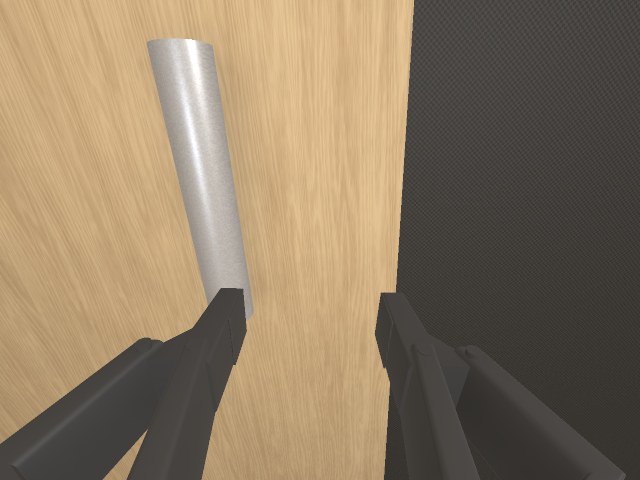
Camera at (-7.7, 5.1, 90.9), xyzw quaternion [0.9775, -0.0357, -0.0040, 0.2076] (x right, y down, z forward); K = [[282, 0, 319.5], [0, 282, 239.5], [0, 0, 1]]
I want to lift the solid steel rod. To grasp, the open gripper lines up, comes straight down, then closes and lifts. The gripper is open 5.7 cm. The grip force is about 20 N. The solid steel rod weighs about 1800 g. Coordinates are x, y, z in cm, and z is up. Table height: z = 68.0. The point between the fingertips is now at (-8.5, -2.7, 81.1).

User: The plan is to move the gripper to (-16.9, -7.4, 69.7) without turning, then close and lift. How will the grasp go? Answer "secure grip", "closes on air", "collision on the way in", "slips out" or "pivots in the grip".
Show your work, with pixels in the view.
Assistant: Open fingertips: (190, 277) and (255, 279)
Their height above the table: 1.7 cm
Way in: clear.
The fingers overlap it by 2.1 cm from their tips.
Width at the pads: 3.8 cm
Once gripped, the pads press on it head-on.
Weight: about 1800 g
Center of mass: (211, 205), 6.7 cm horizontally from the middle of where it's gripped
That's more twist than the pads can resist.
Answer: pivots in the grip

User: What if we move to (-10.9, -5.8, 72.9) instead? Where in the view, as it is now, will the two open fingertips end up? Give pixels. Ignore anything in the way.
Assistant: (246, 277) and (323, 279)

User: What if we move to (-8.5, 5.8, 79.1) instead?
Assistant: (217, 91) and (369, 98)

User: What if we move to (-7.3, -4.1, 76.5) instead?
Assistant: (287, 280) and (382, 283)

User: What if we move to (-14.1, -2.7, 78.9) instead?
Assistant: (146, 289) and (260, 292)
